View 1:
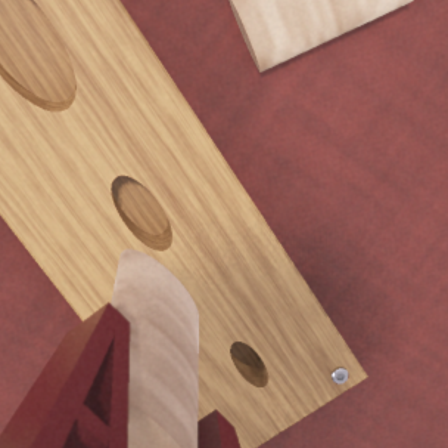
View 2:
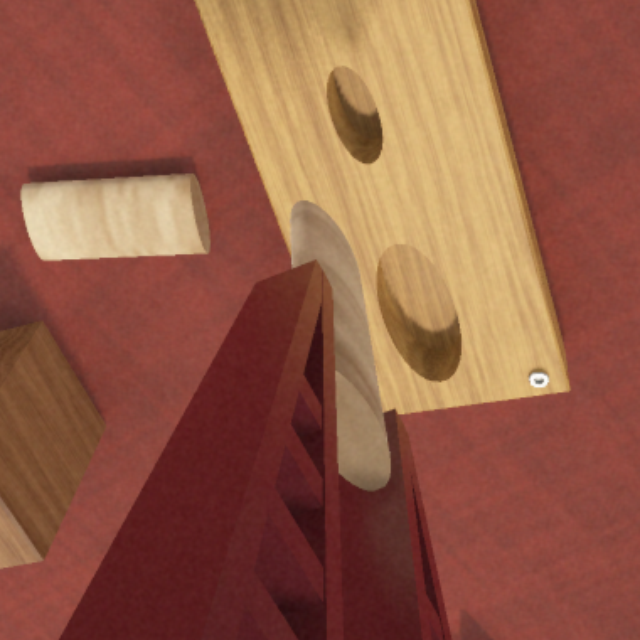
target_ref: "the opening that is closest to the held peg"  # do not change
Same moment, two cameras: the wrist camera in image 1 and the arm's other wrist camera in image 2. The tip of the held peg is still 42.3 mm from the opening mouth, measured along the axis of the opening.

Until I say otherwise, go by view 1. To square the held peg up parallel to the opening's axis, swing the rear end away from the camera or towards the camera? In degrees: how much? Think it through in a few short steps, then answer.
Tip at [159, 289]
30 mm back along its center line: [148, 406]
If it were straight, that would be at [184, 382]
The difference has a component of 15.9 px away from the camera
At about 6.35 px/mm, that's 15.9 / 6.35 = 2.5 mm
Its rear end leans asin(2.5 / 30) = 5° that way, so its tip points towards the camera
Answer: Towards, 5°
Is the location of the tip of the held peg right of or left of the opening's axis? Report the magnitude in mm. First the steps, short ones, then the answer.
Tip at [159, 289], opening at [142, 213]
Gap along the axis ≈ 42.3 mm
Pushed straight in, it lands at [138, 208]
Its miss has a component of 2.3 px left
Scale that way ≈ 4.5 px/mm
Offset = 2.3 / 4.5 = 0.5 mm
Answer: Left, 0.5 mm
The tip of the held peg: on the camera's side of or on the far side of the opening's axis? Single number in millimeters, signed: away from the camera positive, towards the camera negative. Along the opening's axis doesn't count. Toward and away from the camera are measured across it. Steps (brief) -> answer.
View 1: tip at [159, 289], opening at [142, 213]
View 2: tip at [326, 253], opening at [354, 116]
Let g be the gap along the axis, d the offset away from view 1's camera, and s the offset to the right in view 1
s ≈ -0.5 mm
In view 1 it looks 13.3 mm out along the axis: 0.35 g + 0.94 d = 13.3
In view 2 it looks 20.7 mm out along the axis: 0.46 g - 0.88 d + 0.15 s = 20.7
Solving: g = 42.2 mm, d = -1.6 mm
Answer: -1.6
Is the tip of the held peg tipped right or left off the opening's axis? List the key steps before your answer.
Tip at [159, 289]
30 mm back along its center line: [148, 406]
If it were straight, that would be at [184, 382]
The difference has a component of 40.7 px left
At about 7.23 px/mm, that's 40.7 / 7.23 = 5.6 mm
Its rear end leans asin(5.6 / 30) = 11° that way, so its tip points right
Answer: Right
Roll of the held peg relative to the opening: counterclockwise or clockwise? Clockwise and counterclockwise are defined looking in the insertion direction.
Counterclockwise
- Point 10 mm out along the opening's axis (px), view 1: [146, 229]
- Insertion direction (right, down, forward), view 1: [-0.10, -0.27, 0.96]
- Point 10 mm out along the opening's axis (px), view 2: [348, 141]
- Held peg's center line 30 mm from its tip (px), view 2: [340, 383]
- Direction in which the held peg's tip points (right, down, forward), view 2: [-0.06, -0.36, 0.93]
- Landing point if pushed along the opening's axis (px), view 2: [357, 123]
